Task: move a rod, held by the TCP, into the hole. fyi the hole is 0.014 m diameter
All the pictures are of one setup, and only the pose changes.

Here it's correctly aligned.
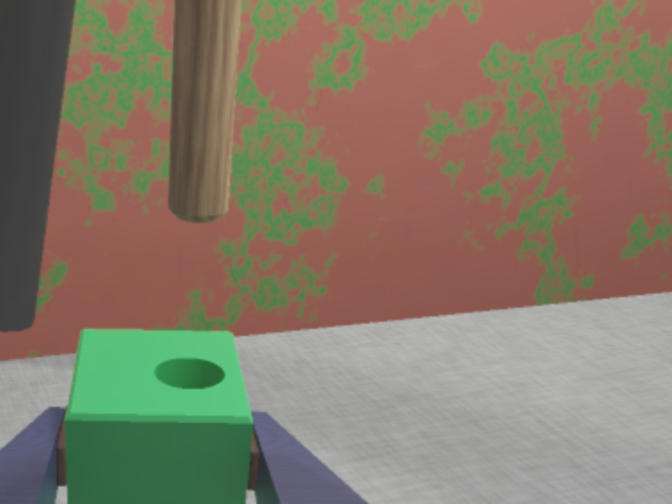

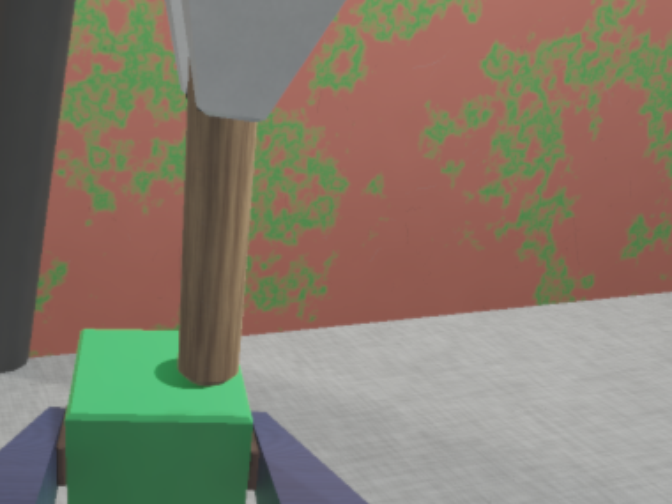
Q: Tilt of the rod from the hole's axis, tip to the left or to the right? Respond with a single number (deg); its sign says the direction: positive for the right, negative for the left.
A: 0.3
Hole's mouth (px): [189, 372]

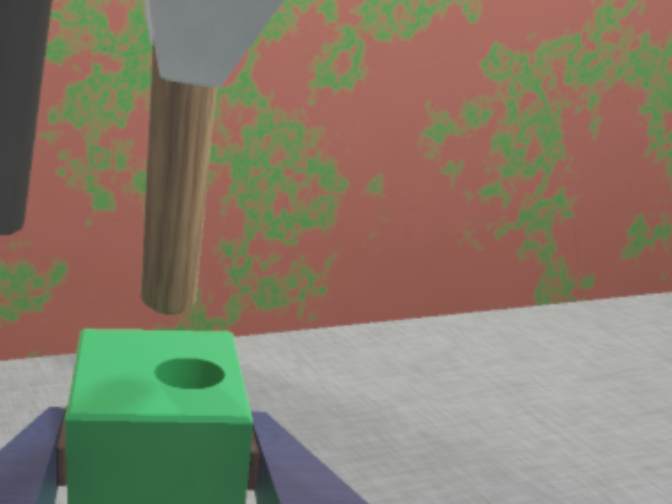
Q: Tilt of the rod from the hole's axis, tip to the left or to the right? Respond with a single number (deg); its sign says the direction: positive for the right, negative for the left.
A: -2.0
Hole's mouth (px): [189, 372]

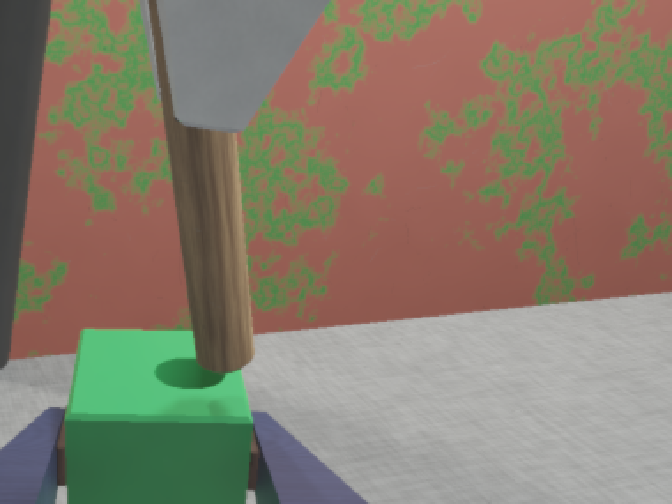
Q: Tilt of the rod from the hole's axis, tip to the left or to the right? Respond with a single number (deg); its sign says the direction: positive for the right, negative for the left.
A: 8.8
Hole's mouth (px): [189, 372]
